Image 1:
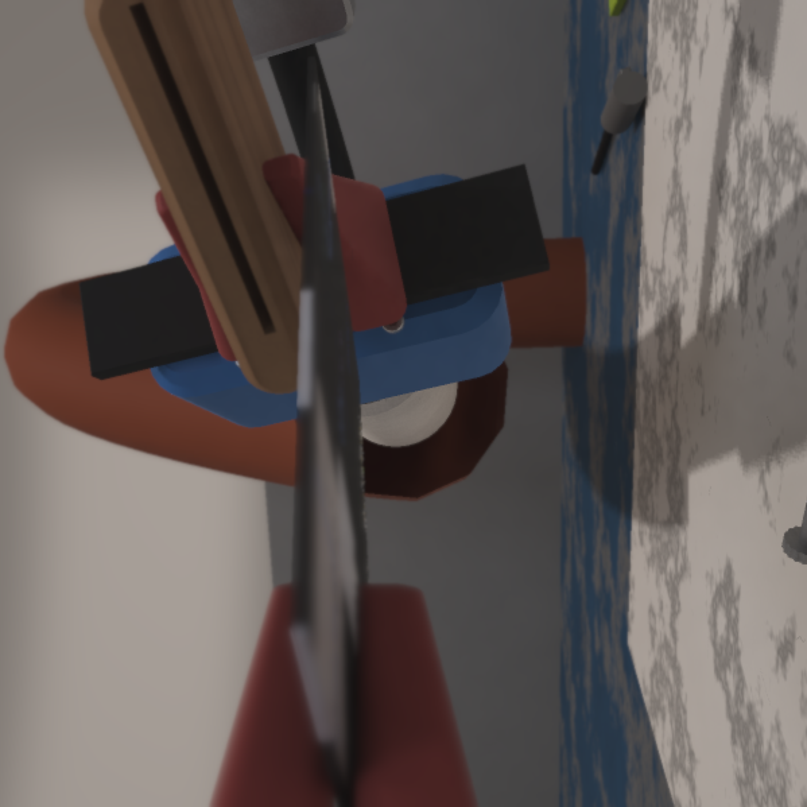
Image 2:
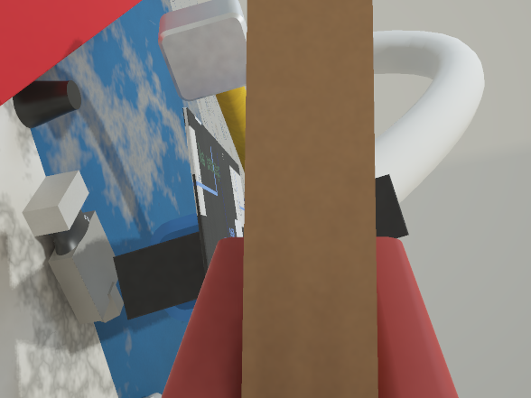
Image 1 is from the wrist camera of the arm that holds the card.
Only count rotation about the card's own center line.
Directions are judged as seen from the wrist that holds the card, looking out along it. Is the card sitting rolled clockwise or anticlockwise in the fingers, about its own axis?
anticlockwise
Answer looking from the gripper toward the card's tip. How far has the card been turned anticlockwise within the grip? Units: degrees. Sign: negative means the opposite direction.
+7.0
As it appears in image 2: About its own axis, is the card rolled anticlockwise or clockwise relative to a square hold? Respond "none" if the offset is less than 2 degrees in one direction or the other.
clockwise
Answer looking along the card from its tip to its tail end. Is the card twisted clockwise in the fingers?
yes
